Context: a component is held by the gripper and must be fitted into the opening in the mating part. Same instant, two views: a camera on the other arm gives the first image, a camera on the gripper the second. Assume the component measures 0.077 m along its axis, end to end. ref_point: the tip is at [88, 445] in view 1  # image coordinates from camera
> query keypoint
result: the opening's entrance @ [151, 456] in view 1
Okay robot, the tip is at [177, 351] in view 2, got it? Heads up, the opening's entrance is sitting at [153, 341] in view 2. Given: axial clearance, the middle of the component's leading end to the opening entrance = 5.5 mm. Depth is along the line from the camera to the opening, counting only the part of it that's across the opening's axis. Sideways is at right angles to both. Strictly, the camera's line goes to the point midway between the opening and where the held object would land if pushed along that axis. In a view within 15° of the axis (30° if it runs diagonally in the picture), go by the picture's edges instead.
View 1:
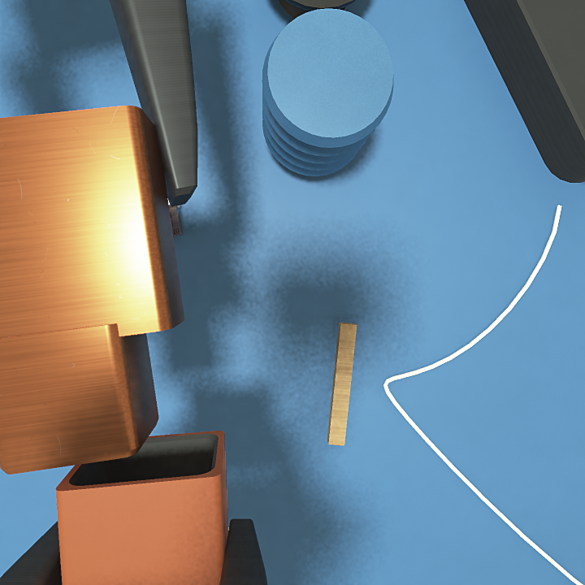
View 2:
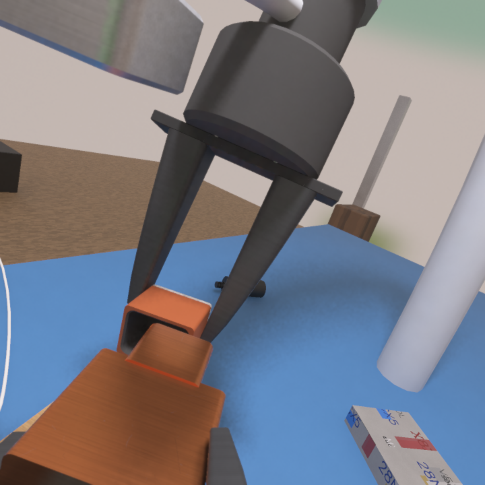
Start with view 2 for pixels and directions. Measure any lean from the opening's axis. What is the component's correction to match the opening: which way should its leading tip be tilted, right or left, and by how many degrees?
Right, 4.9 degrees
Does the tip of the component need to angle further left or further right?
Further right
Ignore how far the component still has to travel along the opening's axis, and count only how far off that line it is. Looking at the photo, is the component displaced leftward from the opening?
No
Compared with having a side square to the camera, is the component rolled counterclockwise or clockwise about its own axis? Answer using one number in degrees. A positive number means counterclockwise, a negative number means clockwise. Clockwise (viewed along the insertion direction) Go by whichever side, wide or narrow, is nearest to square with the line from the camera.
8.3
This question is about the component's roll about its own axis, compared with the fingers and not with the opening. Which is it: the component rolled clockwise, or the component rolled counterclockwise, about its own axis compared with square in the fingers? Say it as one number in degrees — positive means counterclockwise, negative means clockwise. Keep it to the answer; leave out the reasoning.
-18.8
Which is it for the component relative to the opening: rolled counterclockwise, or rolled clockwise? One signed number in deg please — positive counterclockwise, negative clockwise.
-3.7
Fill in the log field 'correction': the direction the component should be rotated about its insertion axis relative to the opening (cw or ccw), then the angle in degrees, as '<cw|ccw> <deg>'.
ccw 3.7
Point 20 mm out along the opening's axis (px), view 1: [147, 380]
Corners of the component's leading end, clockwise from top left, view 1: [0, 476], [49, 437], [158, 421], [134, 456]
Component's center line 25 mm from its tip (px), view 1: [72, 347]
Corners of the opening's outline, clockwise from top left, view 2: [128, 310], [188, 331], [178, 371], [121, 350]
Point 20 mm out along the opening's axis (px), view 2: [134, 363]
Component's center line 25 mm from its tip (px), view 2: [159, 385]
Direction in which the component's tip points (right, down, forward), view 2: [0.11, -0.25, 0.96]
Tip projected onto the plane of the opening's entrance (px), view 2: [181, 345]
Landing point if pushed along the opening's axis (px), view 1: [89, 467]
